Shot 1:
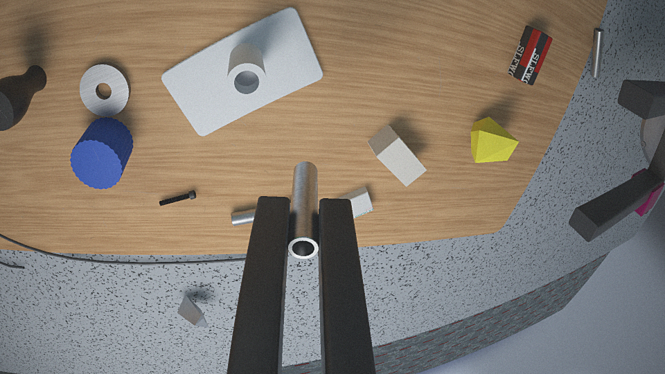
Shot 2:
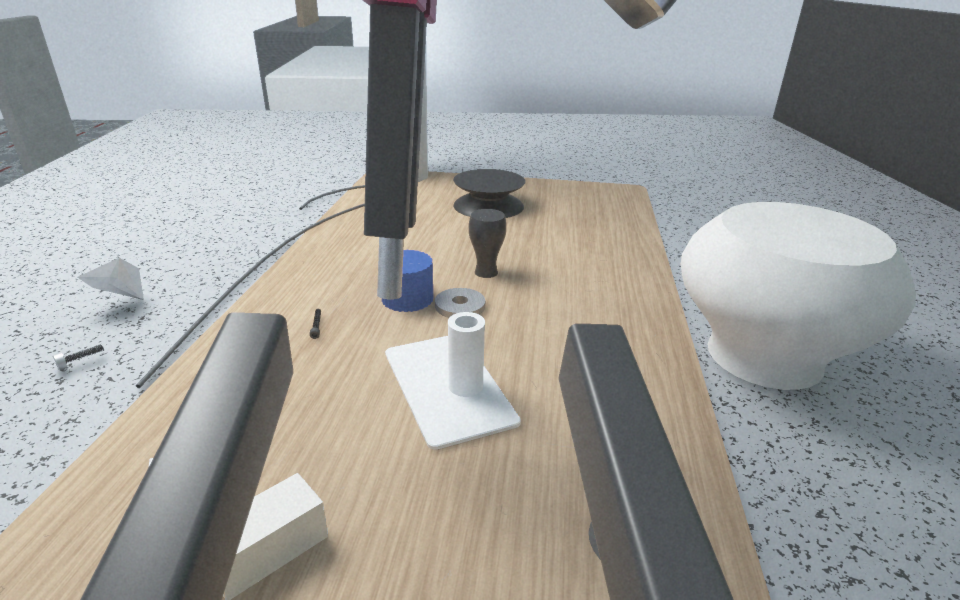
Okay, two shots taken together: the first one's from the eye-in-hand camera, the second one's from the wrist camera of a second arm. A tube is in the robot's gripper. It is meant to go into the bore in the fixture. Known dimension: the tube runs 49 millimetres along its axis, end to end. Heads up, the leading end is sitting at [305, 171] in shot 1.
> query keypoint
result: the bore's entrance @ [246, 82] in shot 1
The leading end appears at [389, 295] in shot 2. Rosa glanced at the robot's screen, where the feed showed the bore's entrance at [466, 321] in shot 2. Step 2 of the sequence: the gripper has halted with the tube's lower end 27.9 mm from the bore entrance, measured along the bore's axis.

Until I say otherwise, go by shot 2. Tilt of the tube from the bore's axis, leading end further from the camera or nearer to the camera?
Nearer
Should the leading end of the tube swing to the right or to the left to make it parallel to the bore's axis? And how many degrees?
Right, 5°
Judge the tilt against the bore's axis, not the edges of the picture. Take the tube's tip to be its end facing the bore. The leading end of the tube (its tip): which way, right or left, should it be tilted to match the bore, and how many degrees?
Right, 5°
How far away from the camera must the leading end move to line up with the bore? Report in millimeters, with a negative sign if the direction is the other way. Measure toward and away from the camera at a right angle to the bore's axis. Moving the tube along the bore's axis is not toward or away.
19.7
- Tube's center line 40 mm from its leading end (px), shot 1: [303, 230]
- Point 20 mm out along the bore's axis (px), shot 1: [247, 99]
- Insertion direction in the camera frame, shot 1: [-0.24, -0.62, 0.75]
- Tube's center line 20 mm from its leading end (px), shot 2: [391, 252]
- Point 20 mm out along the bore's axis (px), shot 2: [466, 287]
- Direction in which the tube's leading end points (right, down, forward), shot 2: [-0.09, 0.94, 0.32]
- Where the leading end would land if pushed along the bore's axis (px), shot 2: [392, 346]
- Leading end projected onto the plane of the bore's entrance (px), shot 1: [296, 140]
